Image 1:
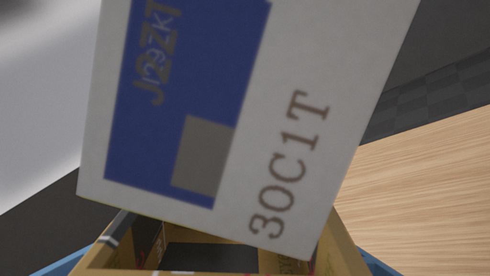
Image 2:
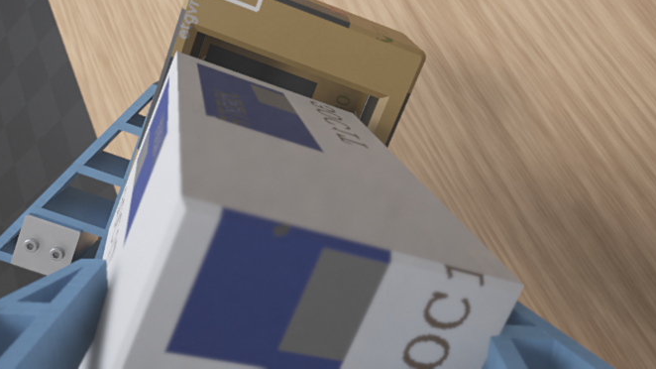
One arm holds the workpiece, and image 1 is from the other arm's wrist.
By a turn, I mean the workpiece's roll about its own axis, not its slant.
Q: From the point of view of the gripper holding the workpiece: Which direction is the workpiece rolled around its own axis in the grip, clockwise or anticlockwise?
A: clockwise
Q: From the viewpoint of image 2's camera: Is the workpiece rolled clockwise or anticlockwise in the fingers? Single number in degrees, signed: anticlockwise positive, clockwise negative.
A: -21
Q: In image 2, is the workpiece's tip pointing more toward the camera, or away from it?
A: away
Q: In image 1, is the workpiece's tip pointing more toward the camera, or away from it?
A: away
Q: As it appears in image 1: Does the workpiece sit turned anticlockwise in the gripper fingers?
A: no
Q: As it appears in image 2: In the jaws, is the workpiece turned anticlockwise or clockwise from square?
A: clockwise
